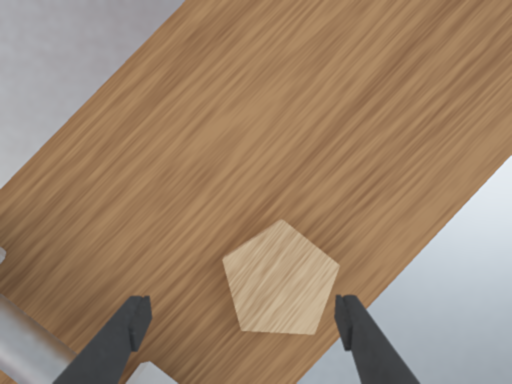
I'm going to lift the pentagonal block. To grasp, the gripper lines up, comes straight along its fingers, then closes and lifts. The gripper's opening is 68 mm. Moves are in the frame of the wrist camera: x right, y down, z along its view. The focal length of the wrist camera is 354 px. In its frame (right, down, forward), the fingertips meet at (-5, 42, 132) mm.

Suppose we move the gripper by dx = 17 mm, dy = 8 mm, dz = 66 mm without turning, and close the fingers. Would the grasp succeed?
Yes

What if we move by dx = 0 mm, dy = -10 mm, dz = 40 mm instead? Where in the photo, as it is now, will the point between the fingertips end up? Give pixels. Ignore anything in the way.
(245, 257)

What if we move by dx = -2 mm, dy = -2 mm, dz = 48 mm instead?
(241, 270)

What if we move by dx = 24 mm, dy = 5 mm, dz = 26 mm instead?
(299, 299)

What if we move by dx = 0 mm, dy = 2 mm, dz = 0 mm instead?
(242, 310)
